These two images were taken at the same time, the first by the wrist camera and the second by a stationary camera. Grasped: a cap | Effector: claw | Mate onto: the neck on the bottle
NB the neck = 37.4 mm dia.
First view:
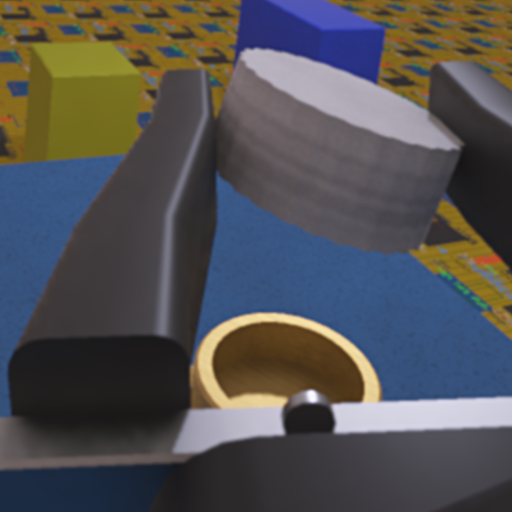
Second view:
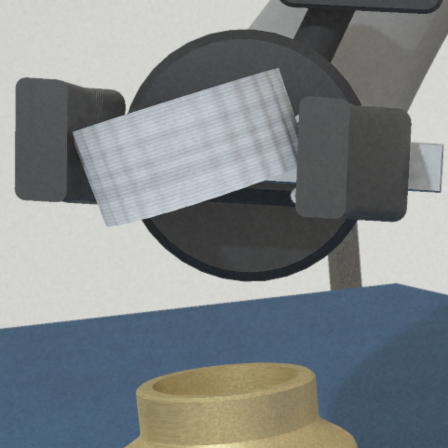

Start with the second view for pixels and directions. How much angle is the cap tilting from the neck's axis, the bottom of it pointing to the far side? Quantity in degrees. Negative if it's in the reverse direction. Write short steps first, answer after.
If it were straight, the cap would be seen about 88° from end-on
It's seen about 86° from end-on
Its top leans 88 - 86 = 2° to the near side, so its bottom points to the far side
=> 2

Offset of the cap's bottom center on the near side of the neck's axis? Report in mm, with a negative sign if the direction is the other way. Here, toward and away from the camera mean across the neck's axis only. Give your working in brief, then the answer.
The second view: bottom at (209, 192), neck at (226, 379)
The first view: bottom at (312, 188), neck at (287, 370)
Let g be the gap along the axis, d the offset away from the second view's camera, and s the offset to the right in the second view
s ≈ 0.2 mm
In the second view it looks 38.7 mm out along the axis: 0.98 g + 0.18 d = 38.7
In the first view it looks 31.4 mm out along the axis: 0.79 g - 0.56 d - 0.23 s = 31.4
Solving: g = 39.6 mm, d = -0.4 mm
=> 0.4

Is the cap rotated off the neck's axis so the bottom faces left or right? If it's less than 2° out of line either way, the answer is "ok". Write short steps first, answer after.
Bottom at (209, 192)
10 mm back along its center line: (192, 145)
If it were straight, that would be at (204, 142)
The difference has a component of 12.3 px left
At about 5.01 px/mm, that's 12.3 / 5.01 = 2.5 mm
Its top leans asin(2.5 / 10) = 14° that way, so its bottom points right
=> right

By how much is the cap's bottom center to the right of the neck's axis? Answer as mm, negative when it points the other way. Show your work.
Bottom at (209, 192), neck at (226, 379)
Gap along the axis ≈ 39.4 mm
Pushed straight on, it lands at (227, 379)
Its miss has a component of 1.0 px right
Scale that way ≈ 4.82 px/mm
Offset = 1.0 / 4.82 = 0.2 mm
=> 0.2

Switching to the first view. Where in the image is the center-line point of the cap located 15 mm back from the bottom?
(340, 116)

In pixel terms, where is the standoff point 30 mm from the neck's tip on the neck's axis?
(307, 233)

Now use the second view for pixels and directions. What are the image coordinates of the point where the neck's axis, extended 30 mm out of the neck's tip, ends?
(212, 237)

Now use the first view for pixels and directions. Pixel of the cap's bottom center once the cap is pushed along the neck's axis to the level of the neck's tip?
(286, 369)
